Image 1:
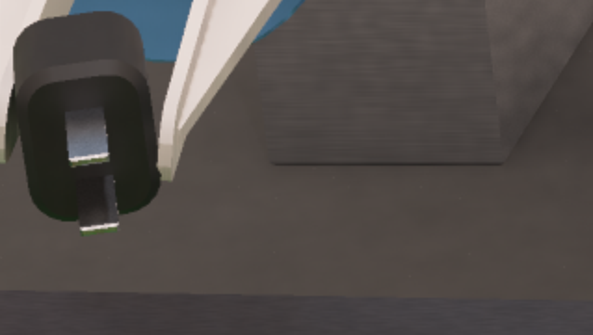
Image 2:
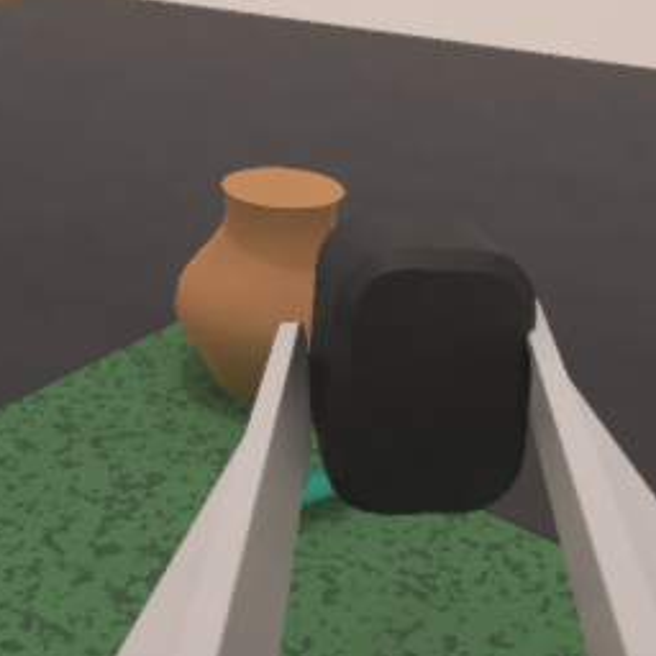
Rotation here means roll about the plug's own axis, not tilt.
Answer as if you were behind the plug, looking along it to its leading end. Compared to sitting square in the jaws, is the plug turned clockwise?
Yes

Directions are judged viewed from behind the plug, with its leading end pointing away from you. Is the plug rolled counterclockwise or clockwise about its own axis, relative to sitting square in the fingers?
Clockwise
